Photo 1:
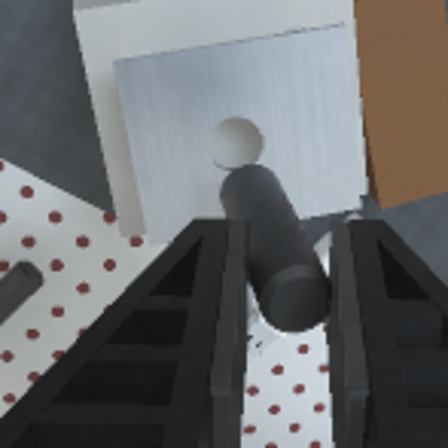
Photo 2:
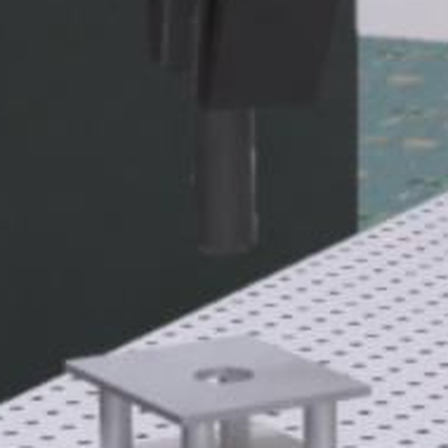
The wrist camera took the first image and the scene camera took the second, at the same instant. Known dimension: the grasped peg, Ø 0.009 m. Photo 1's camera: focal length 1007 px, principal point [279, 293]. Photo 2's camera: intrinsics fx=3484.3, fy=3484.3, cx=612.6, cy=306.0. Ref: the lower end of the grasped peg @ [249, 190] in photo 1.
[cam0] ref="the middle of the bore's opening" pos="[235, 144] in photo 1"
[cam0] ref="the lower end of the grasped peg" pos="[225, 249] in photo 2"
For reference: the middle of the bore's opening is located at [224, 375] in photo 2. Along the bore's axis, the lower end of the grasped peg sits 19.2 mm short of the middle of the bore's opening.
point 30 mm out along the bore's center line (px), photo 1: [266, 219]
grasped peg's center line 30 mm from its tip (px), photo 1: [290, 285]
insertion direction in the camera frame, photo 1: [-0.18, -0.47, 0.87]
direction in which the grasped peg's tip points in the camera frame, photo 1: [-0.19, -0.46, 0.87]
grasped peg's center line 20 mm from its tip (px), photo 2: [222, 115]
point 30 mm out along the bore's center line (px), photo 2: [221, 176]
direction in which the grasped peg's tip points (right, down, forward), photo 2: [-0.01, 0.97, 0.23]
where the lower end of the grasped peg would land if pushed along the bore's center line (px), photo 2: [227, 376]
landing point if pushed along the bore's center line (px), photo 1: [231, 145]

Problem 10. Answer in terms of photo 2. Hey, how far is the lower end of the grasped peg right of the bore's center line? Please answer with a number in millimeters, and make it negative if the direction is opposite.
0.4

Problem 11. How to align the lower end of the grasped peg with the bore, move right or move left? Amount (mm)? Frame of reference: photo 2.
left, 0.4 mm

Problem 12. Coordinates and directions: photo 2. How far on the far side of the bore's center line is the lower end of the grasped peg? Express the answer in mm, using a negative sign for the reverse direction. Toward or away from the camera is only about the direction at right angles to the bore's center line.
-0.6
